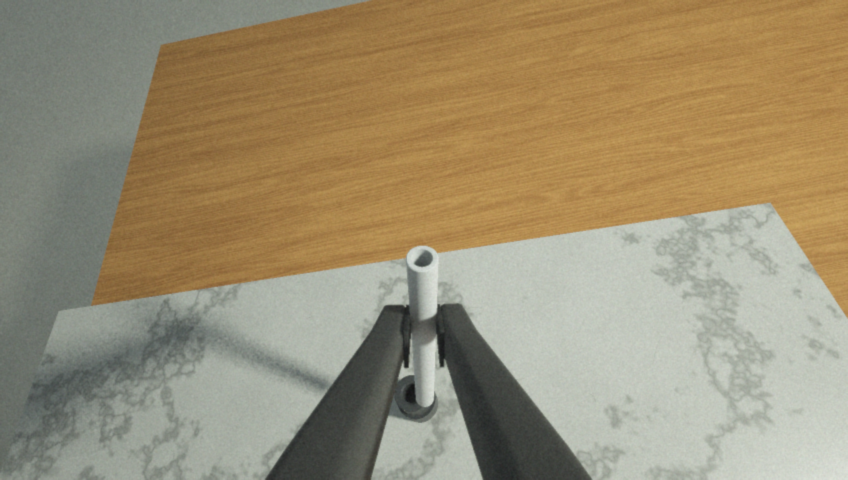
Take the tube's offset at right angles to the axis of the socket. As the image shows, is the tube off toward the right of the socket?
Yes
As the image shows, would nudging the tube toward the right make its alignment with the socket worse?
Yes
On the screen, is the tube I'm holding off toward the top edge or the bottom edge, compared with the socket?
bottom
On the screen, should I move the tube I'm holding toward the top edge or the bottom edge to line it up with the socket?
top
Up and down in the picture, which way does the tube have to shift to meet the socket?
Up
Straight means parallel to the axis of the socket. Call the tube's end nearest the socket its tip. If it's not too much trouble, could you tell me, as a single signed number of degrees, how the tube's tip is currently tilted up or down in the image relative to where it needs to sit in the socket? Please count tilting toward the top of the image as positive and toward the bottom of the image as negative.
-9°
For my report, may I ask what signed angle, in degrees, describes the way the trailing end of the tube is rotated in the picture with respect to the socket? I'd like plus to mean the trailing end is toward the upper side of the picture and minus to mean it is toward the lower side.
+9°
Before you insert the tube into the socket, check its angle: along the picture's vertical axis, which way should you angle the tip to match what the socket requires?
Up
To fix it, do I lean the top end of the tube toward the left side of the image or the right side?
Left side
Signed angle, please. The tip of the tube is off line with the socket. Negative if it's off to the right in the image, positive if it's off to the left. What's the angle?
6°
